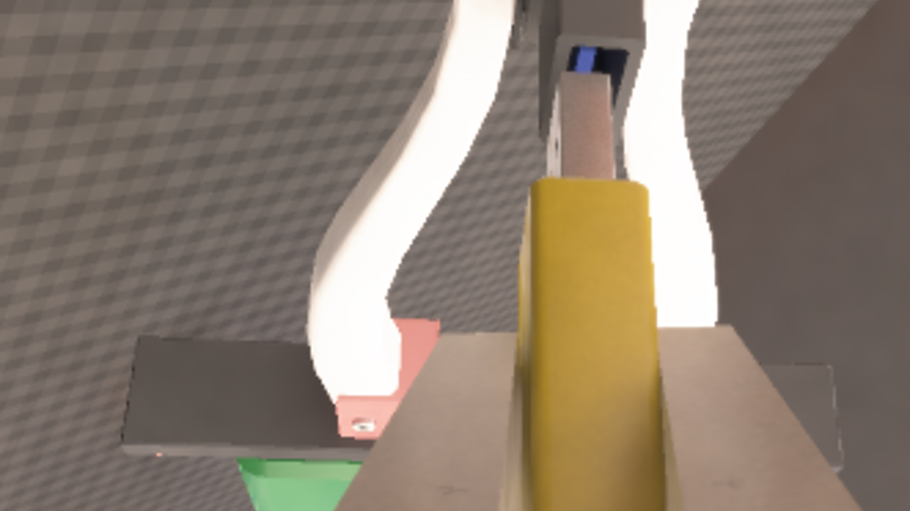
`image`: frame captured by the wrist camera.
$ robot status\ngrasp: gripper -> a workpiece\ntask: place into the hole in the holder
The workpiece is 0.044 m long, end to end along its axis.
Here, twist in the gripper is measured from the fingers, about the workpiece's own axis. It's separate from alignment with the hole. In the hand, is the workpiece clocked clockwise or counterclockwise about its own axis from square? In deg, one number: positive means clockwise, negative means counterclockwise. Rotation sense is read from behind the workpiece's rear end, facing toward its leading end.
8

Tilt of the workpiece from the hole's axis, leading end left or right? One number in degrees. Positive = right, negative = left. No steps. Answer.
0

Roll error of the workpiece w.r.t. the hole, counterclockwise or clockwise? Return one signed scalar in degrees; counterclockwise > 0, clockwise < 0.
1

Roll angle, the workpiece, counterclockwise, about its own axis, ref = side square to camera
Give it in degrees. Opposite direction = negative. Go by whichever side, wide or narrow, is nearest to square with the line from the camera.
-8

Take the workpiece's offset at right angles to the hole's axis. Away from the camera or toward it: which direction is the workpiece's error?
Away from the camera.
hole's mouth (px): [589, 94]
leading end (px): [576, 114]
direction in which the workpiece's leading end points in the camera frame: [-0.01, -0.90, 0.43]
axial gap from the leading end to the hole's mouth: 1 mm
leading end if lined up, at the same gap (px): [590, 102]
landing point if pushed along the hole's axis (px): [576, 106]
